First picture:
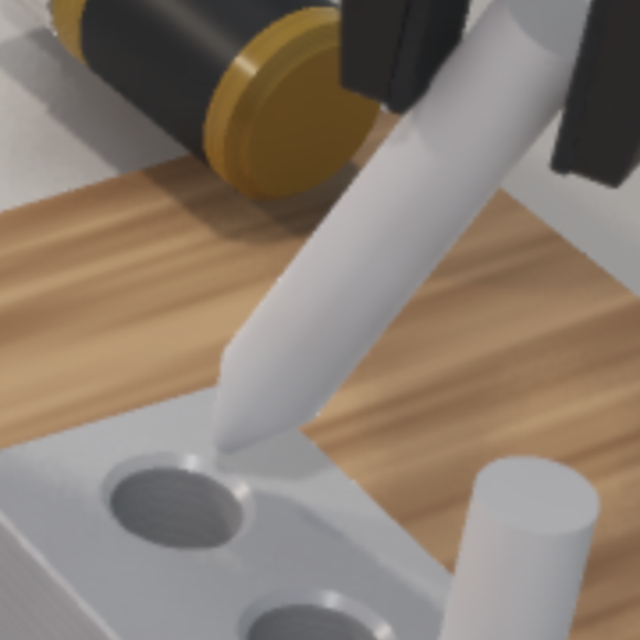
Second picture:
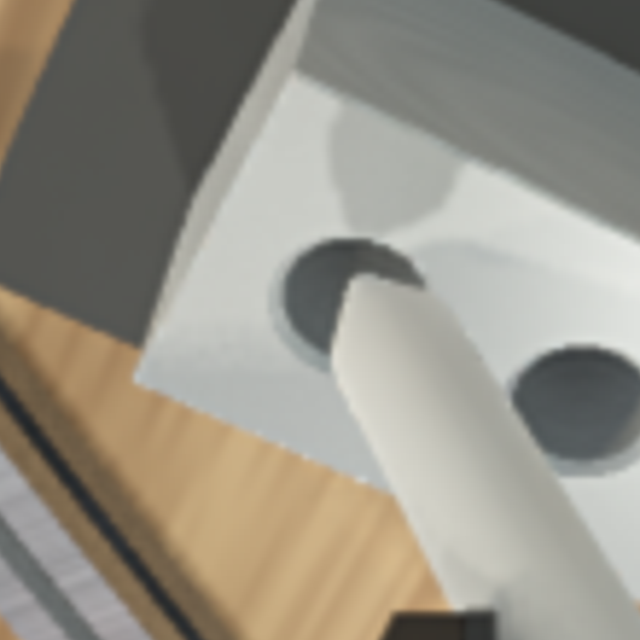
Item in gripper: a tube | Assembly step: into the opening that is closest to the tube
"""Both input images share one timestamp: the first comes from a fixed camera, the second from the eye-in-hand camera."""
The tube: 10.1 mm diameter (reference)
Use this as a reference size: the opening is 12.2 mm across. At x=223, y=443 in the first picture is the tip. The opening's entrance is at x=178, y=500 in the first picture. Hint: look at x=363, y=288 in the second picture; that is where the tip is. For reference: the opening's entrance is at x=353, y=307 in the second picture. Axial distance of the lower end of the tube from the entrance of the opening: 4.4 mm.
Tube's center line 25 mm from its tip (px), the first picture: x=359, y=268
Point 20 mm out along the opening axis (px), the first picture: x=210, y=323
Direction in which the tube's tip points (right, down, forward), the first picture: [-0.40, 0.64, 0.66]
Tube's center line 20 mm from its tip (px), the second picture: x=440, y=426
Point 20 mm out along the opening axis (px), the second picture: x=325, y=456
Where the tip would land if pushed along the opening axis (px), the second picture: x=369, y=259
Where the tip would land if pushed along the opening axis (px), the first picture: x=216, y=481
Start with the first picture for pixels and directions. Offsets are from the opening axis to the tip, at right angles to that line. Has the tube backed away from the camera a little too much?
Yes
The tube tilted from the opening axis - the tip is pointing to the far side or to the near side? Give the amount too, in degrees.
6 degrees to the far side
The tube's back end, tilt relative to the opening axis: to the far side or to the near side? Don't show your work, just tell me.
Near side
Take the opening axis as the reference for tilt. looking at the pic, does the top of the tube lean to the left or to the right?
right
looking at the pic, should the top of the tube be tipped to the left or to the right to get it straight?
left
